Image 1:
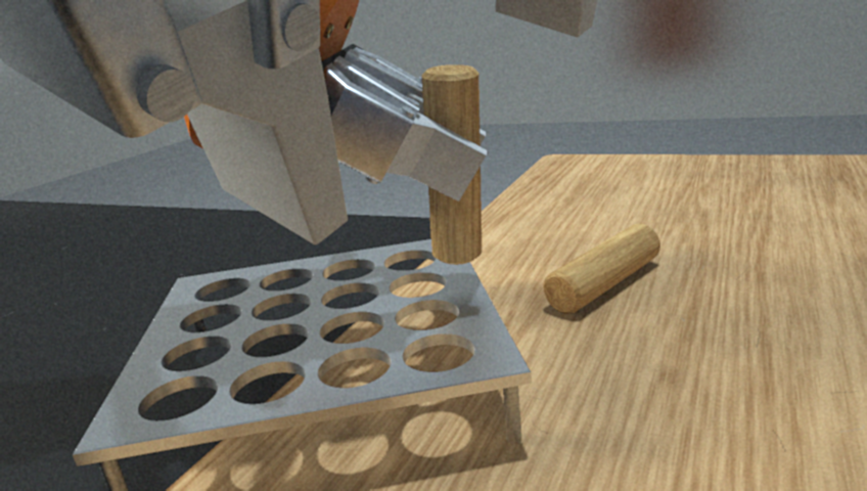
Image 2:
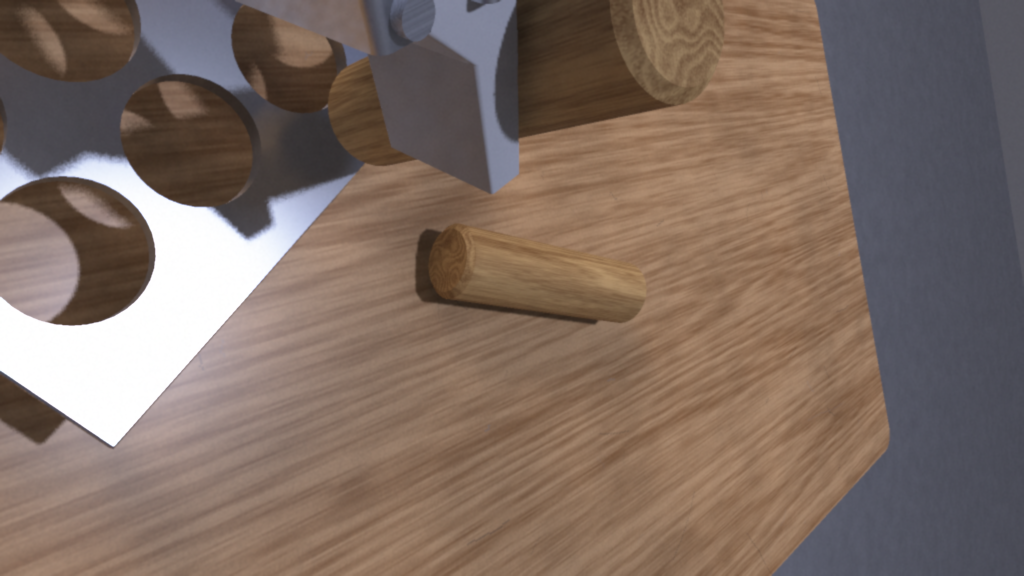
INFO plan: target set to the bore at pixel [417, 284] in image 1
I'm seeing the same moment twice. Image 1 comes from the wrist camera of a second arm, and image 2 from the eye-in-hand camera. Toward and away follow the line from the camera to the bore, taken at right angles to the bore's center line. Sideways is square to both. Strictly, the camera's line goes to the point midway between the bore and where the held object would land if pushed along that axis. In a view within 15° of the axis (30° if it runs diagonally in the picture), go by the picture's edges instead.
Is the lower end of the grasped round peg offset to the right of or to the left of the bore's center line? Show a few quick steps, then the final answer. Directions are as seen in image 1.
Tip at [457, 254], bore at [417, 284]
Gap along the axis ≈ 11.6 mm
Pushed straight in, it lands at [459, 280]
Its miss has a component of 42.4 px to the right
Scale that way ≈ 2.42 px/mm
Offset = 42.4 / 2.42 = 17.5 mm
So: right
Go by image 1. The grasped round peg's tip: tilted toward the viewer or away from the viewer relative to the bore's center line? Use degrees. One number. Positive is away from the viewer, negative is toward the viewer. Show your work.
If it were straight, the grasped round peg would be seen about 68° from end-on
It's seen about 62° from end-on
Its tail end leans 68 - 62 = 6° toward the viewer, so its tip points away from the viewer
So: 6
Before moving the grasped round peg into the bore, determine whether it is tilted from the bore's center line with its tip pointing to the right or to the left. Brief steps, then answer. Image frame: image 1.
Tip at [457, 254]
50 mm back along its center line: [452, 135]
If it were straight, that would be at [444, 132]
The difference has a component of 6.8 px to the right
At about 2.68 px/mm, that's 6.8 / 2.68 = 2.5 mm
Its tail end leans asin(2.5 / 50) = 3° that way, so its tip points to the left
So: left
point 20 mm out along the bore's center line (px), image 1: [411, 239]
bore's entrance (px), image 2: [292, 53]
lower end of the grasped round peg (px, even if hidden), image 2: [373, 114]
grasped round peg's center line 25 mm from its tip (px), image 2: [443, 91]
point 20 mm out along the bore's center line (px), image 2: [340, 16]
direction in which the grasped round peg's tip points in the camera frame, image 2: [-0.63, -0.03, 0.77]
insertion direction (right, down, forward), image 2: [-0.67, 0.07, 0.74]
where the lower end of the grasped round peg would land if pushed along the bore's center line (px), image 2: [344, 129]
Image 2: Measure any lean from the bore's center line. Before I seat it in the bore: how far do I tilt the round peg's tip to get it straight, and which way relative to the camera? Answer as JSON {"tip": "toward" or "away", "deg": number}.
{"tip": "toward", "deg": 6}
